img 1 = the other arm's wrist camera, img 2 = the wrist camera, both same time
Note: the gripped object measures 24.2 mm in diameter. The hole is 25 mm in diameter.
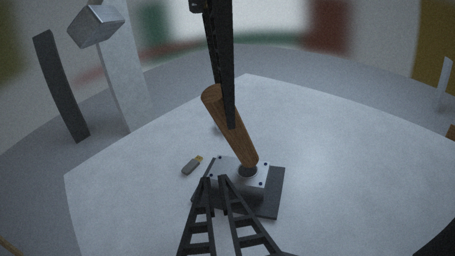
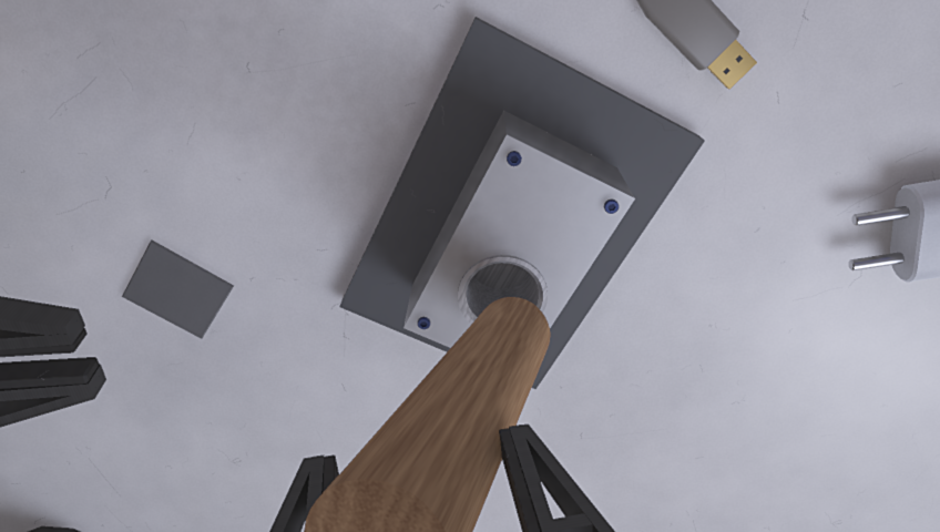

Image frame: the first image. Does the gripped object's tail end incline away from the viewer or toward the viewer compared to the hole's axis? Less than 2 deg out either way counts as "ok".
toward
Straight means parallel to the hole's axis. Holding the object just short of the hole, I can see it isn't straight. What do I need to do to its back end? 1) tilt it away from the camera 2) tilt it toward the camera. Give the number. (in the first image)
1
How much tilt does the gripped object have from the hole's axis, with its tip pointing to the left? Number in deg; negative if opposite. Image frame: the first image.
-13
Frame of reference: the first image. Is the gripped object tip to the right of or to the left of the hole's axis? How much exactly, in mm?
right, 4 mm
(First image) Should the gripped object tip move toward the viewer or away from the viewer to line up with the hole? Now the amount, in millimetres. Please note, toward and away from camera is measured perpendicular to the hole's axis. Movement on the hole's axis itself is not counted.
toward, 4 mm
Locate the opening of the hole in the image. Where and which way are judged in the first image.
x=247, y=169
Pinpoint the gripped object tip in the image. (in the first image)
x=249, y=159
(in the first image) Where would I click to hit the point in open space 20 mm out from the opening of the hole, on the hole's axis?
x=246, y=159
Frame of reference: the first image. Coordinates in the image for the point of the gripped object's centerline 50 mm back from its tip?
x=238, y=138
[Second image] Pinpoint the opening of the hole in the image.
x=502, y=297
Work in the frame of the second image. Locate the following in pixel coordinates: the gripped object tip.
x=513, y=333
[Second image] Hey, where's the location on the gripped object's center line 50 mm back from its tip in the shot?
x=479, y=388
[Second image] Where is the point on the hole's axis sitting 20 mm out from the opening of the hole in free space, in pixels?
x=504, y=328
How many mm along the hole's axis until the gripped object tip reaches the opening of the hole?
15 mm
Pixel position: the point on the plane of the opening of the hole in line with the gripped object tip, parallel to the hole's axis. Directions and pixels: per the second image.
x=511, y=309
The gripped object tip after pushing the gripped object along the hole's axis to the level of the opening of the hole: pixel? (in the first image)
x=250, y=167
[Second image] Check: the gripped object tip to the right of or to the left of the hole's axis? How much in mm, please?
right, 3 mm
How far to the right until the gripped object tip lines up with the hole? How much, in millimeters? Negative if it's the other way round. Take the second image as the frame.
-3
